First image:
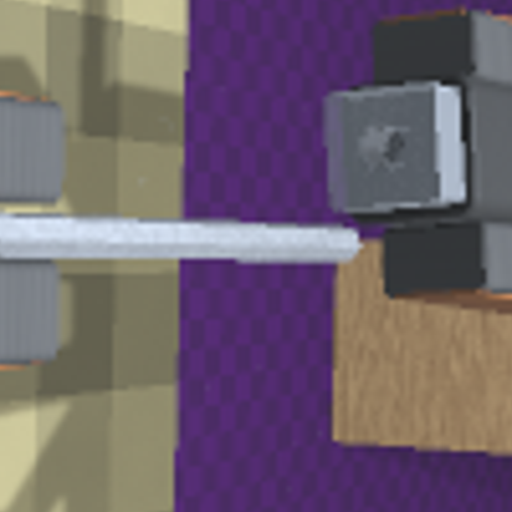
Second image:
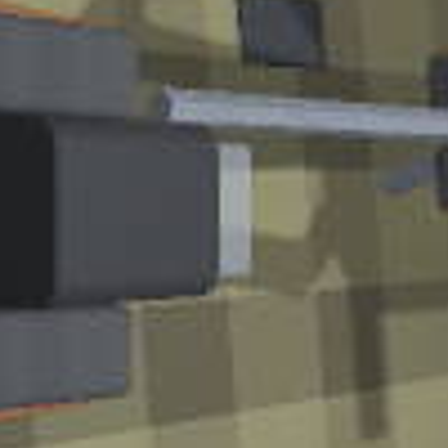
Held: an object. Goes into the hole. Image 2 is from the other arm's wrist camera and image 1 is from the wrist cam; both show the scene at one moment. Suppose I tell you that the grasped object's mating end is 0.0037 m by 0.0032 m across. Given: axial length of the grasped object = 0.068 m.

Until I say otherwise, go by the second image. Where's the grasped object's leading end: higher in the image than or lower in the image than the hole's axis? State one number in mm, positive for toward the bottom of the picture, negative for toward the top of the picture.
-9.5
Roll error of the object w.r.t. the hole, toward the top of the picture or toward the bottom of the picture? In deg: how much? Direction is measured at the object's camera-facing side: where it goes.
Hard to tell from this view: probably between 46.0 degrees up and 11.0 degrees up. A closer look or another angle would help.
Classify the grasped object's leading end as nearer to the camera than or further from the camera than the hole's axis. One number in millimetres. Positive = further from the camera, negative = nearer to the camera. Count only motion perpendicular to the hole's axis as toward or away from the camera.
4.8
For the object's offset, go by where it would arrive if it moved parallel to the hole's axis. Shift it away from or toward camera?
Toward
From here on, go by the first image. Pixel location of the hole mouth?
(381, 146)
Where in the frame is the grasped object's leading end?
(346, 243)
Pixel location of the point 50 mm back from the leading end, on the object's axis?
(13, 234)
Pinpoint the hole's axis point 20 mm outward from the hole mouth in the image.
(272, 133)
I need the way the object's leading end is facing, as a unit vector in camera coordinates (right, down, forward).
[0.38, 0.01, 0.92]
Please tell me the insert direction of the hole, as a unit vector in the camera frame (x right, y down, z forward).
[0.38, 0.01, 0.92]
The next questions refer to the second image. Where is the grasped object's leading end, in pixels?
(160, 107)
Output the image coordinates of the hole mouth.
(196, 210)
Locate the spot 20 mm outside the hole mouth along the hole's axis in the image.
(330, 208)
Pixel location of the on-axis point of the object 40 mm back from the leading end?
(407, 123)
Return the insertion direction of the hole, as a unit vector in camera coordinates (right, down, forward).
[-0.46, 0.02, -0.89]
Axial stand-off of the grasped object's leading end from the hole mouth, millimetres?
0.2 mm
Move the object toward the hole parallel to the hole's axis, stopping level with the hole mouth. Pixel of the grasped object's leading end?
(159, 107)
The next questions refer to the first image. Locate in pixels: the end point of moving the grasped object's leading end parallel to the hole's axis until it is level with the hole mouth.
(347, 243)
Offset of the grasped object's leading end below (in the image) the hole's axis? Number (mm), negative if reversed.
10.2
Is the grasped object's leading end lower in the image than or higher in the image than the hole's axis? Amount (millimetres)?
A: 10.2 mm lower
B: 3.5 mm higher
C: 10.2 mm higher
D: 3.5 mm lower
A
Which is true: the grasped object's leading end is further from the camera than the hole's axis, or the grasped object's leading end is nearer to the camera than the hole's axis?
further
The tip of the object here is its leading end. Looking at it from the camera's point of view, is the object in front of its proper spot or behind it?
behind
